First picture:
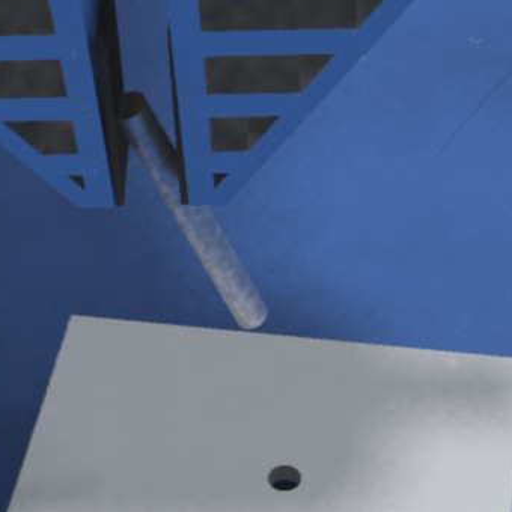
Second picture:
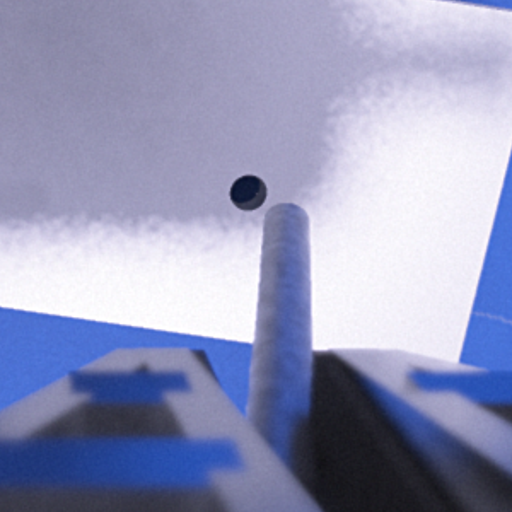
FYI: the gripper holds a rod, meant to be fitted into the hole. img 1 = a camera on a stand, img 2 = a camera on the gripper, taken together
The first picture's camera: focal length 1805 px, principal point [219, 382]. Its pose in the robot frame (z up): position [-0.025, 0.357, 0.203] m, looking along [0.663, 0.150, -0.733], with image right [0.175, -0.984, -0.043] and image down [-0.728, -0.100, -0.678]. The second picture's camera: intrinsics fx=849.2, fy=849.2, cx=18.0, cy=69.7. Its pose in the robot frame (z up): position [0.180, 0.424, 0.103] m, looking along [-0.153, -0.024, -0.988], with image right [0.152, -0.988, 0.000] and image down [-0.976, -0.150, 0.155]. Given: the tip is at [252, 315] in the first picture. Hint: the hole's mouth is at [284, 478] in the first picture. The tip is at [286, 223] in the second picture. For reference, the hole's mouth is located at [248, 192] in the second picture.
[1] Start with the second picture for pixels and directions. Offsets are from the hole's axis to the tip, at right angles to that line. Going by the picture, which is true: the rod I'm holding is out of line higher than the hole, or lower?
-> higher
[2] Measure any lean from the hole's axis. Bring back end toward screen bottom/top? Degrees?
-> Toward screen top, 8°
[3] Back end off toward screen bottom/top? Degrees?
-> Toward screen bottom, 8°
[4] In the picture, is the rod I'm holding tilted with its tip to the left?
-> No
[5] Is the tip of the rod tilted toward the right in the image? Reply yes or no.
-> yes
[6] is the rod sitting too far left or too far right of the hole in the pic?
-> too far left
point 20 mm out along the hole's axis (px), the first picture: [282, 390]
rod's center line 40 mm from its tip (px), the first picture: [147, 137]
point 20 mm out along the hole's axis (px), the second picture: [294, 244]
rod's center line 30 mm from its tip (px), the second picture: [280, 408]
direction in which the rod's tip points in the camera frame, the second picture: [0.30, -0.28, 0.91]
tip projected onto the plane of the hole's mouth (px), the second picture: [220, 152]
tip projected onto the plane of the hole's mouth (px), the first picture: [257, 449]
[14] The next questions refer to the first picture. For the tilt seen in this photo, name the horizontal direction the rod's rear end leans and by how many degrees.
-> Left, 18°
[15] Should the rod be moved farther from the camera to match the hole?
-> No
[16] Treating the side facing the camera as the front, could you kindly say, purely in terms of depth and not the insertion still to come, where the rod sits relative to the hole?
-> Behind it
